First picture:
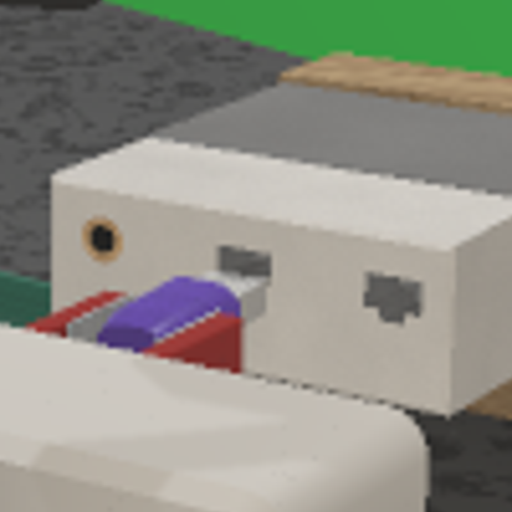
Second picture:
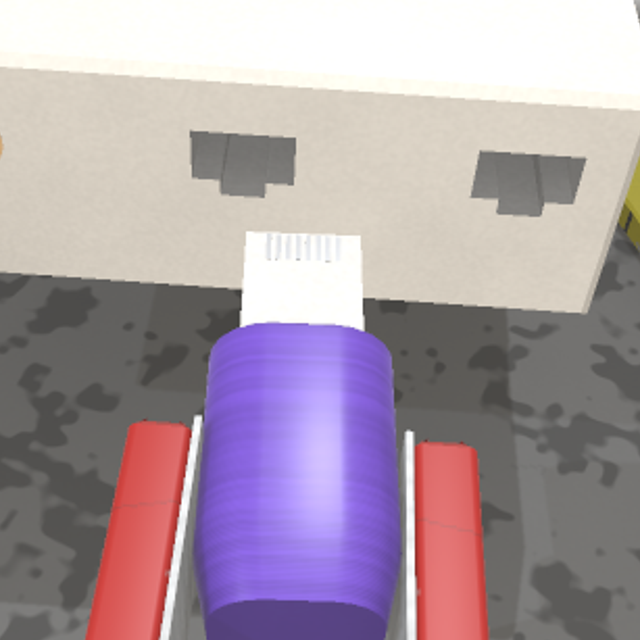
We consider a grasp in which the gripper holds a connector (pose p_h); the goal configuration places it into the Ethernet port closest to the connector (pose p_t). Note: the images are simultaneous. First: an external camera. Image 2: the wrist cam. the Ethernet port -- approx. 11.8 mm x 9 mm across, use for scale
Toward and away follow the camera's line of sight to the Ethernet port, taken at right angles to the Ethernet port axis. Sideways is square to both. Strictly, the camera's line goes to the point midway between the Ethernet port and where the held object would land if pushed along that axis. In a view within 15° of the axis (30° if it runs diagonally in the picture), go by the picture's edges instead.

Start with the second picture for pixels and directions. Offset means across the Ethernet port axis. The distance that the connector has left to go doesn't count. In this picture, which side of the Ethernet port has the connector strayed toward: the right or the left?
It has strayed toward the right.
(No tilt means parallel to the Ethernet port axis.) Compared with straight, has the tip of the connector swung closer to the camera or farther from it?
closer
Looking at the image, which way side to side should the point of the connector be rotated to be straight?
Right
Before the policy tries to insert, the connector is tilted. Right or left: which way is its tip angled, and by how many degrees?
Left, 3 degrees
